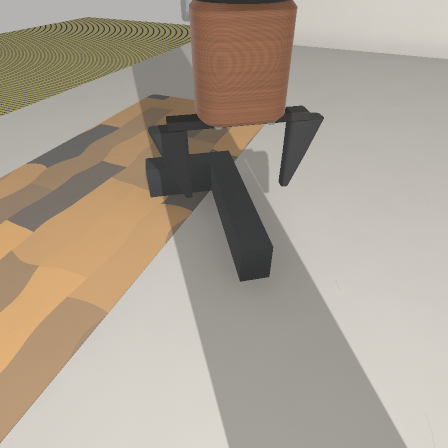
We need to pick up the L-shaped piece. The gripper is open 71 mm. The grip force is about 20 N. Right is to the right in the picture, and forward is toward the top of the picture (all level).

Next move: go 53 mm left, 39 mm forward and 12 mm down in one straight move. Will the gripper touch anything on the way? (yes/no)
yes
